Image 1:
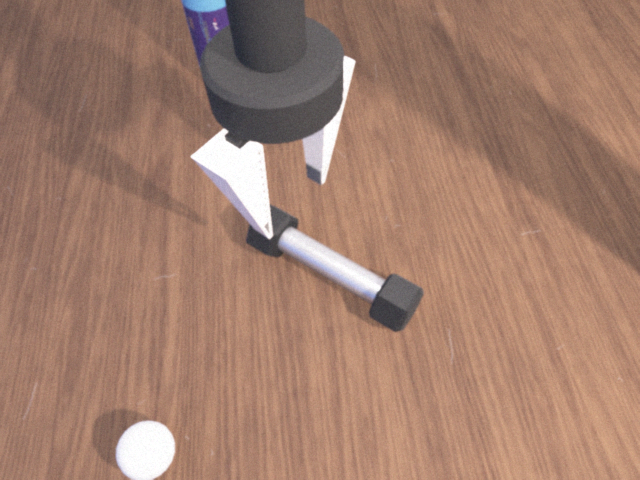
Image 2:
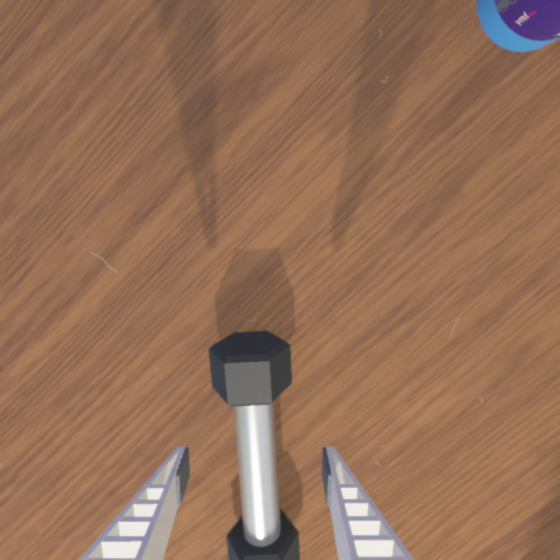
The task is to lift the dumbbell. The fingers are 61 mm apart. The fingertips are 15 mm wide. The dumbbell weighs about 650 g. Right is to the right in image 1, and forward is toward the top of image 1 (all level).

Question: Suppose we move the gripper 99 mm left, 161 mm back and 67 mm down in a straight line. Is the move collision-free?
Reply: No.
